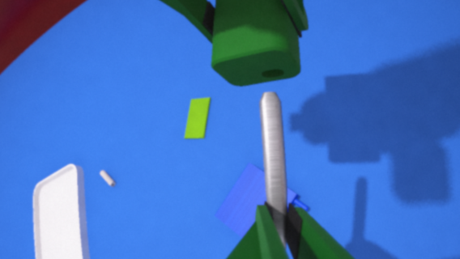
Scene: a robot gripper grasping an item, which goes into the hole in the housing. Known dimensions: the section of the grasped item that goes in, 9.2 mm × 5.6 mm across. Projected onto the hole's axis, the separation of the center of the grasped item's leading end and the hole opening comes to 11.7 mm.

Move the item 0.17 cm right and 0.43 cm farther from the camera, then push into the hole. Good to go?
Not yet. Tilt the item's tail end 4° left and 13° closer to the camera, pivoting on its leading end. Roll it 19° counterclockwise, as seen from its tail end. Then make that move, and guide it straight in.
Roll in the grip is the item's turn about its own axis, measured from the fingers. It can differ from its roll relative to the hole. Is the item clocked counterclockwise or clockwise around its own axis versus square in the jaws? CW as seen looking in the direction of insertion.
Counterclockwise
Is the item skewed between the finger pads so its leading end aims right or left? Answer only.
Left
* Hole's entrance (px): (272, 73)
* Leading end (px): (269, 92)
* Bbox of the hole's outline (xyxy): [261, 69, 284, 77]
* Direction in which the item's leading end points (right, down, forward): [-0.07, -0.99, -0.14]
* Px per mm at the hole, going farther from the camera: 1.1
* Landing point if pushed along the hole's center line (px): (268, 68)
